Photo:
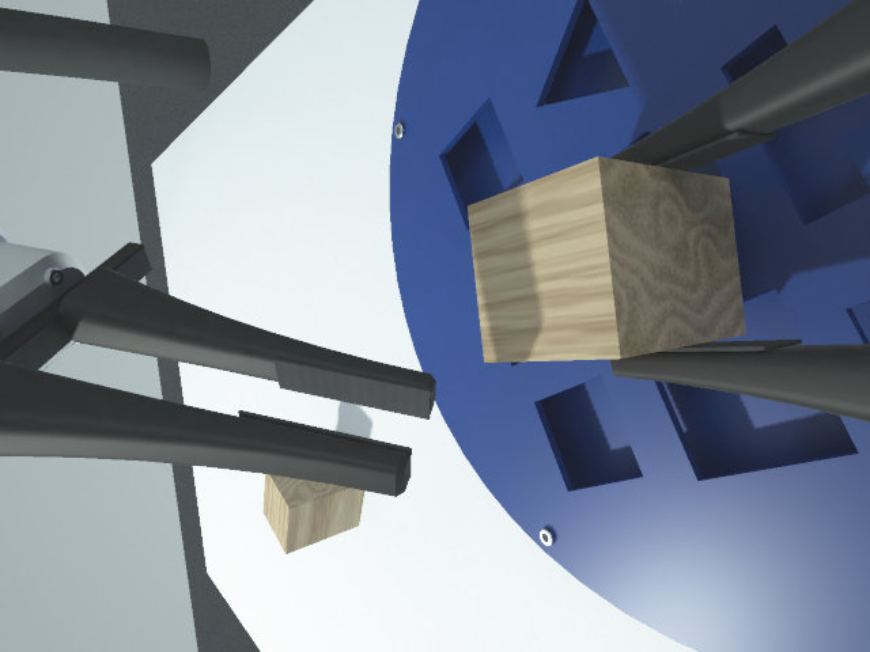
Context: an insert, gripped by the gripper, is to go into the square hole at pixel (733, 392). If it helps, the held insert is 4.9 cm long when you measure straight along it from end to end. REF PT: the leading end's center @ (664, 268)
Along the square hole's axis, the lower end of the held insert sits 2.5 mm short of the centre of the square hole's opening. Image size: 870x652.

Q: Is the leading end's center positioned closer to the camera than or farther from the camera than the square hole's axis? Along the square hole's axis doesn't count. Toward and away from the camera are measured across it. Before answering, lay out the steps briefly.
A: Leading end at (664, 268), square hole at (733, 392)
Gap along the axis ≈ 2.5 mm
Pushed straight in, it lands at (670, 267)
Its miss has a component of 22.3 px farther from the camera
Scale that way ≈ 3.81 px/mm
Offset = 22.3 / 3.81 = 5.9 mm
Answer: Farther
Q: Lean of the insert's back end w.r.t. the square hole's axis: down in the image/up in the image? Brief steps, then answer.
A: Leading end at (664, 268)
30 mm back along its center line: (591, 270)
If it were straight, that would be at (591, 278)
The difference has a component of 6.6 px up in the image
At about 4.39 px/mm, that's 6.6 / 4.39 = 1.5 mm
Its back end leans asin(1.5 / 30) = 3° that way, so its leading end points down in the image
Answer: Up
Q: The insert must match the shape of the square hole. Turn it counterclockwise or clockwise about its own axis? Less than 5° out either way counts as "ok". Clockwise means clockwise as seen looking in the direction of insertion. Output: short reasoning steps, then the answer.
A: Across its leading end, its midline runs from (656, 198) to (672, 338)
Matched to the square hole, that would run from (638, 207) to (692, 334)
So it's rolled about 18° clockwise
Answer: Counterclockwise
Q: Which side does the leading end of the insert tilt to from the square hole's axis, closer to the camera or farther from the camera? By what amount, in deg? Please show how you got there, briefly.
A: If it were straight, the insert would be seen about 31° from end-on
It's seen about 30° from end-on
Its back end leans 31 - 30 = 1° closer to the camera, so its leading end points farther from the camera
Answer: Farther, 1°
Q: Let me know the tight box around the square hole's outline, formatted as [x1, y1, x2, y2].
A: [639, 287, 858, 481]
